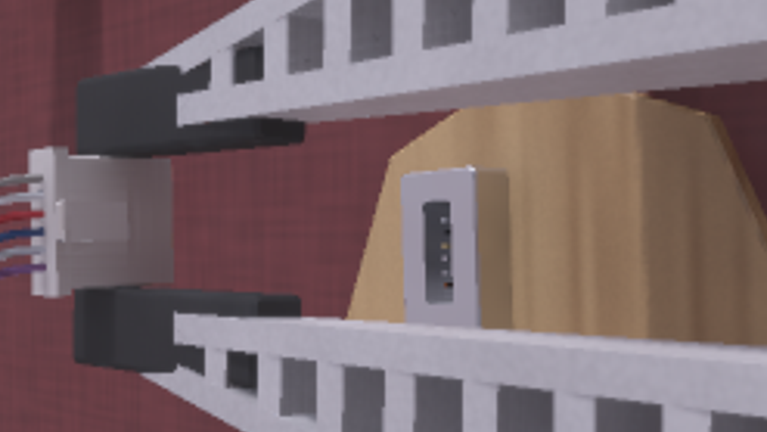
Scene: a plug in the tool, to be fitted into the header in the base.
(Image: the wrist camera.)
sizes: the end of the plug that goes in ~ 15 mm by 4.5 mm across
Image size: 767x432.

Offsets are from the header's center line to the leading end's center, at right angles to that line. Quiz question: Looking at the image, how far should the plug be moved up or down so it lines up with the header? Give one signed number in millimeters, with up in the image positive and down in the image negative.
-4.8 mm

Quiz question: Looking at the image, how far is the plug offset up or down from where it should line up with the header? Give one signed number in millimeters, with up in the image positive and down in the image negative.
+4.8 mm

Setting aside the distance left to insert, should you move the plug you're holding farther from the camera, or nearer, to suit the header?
Farther

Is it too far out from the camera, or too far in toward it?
Too far in toward the camera, 4.7 mm.
